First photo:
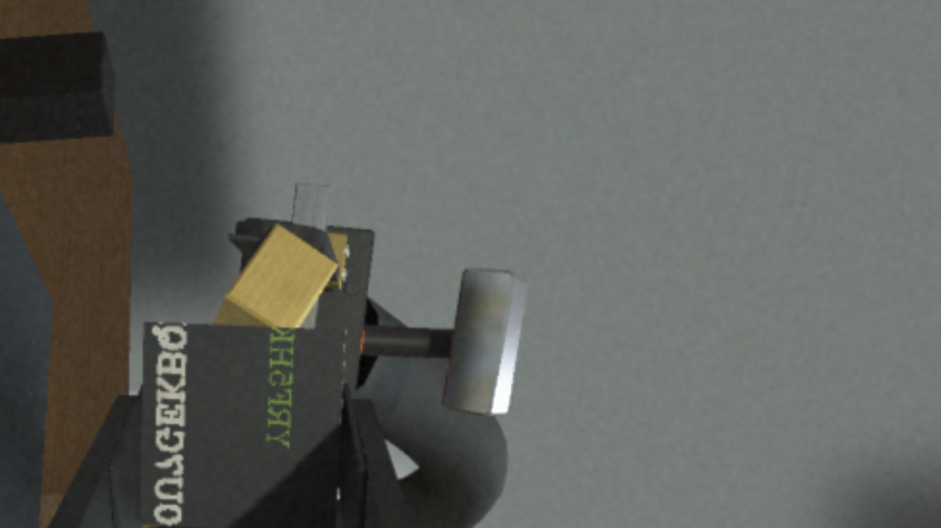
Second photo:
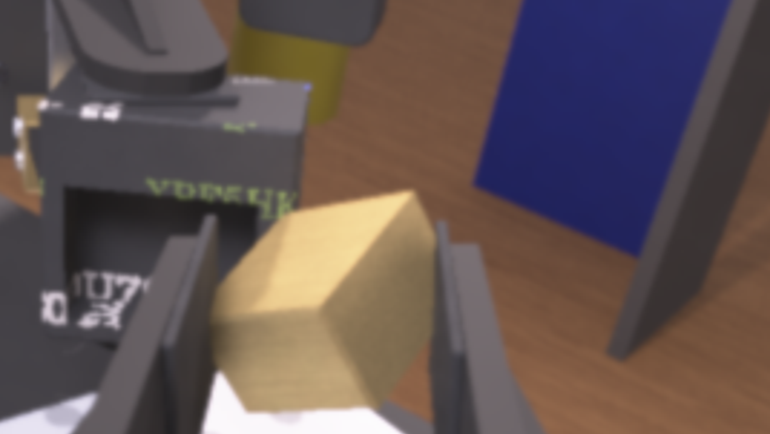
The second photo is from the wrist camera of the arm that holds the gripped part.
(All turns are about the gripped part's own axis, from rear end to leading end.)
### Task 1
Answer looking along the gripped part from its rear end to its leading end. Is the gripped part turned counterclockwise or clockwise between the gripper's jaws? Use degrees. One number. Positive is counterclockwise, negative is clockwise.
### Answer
30
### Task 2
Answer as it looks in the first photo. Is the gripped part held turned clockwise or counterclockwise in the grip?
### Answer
clockwise
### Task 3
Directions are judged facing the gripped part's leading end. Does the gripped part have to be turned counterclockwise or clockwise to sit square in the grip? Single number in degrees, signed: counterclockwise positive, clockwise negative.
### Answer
30
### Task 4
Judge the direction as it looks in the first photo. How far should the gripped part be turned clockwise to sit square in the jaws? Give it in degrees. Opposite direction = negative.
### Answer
-30
